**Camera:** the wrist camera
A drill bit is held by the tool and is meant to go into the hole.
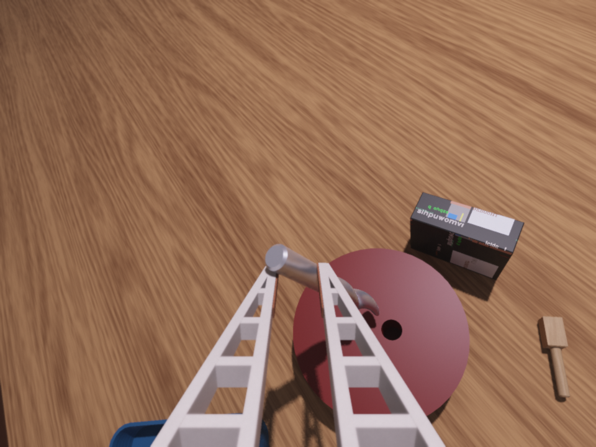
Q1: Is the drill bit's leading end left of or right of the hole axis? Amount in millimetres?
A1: 8.9 mm left

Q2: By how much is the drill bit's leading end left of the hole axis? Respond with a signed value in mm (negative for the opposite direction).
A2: 8.9

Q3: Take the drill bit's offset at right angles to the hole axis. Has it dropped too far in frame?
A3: No

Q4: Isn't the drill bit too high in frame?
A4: Yes

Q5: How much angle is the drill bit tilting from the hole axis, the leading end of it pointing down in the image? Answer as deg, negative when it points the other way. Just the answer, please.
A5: -1

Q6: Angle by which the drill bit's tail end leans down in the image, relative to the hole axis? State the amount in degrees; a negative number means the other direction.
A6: 1

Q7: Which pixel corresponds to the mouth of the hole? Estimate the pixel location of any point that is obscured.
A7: (391, 329)

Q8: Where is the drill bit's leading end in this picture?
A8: (374, 307)

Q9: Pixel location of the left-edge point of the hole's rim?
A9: (381, 330)

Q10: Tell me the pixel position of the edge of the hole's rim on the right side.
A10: (402, 329)

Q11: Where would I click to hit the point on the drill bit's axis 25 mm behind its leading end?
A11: (357, 299)

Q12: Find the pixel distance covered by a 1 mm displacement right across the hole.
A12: 1.6

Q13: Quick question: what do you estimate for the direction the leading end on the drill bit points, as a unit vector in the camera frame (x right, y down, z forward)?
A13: [0.55, 0.38, 0.74]

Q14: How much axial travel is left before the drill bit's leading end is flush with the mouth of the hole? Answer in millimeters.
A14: Hard to tell from nearly end-on: about 0 to 20 mm. A side view would help.

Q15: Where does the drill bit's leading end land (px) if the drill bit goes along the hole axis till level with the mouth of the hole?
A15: (375, 312)

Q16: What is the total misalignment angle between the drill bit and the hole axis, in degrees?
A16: 17
